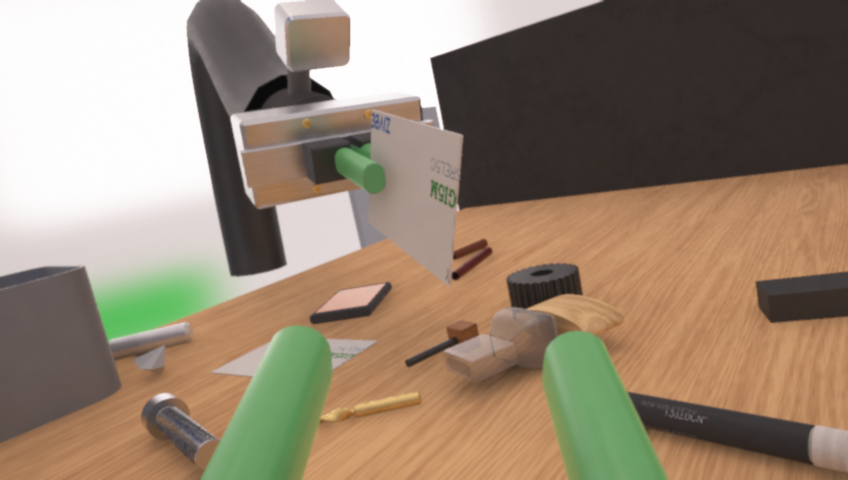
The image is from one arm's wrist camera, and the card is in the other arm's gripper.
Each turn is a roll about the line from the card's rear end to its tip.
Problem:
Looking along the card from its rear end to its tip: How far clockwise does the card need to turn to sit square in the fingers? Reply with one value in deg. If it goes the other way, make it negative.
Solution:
9

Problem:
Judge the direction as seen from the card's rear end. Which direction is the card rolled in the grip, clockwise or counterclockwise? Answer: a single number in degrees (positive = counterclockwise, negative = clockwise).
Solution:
9

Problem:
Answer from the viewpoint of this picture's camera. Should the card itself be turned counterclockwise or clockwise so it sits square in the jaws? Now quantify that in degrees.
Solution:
counterclockwise, 9°
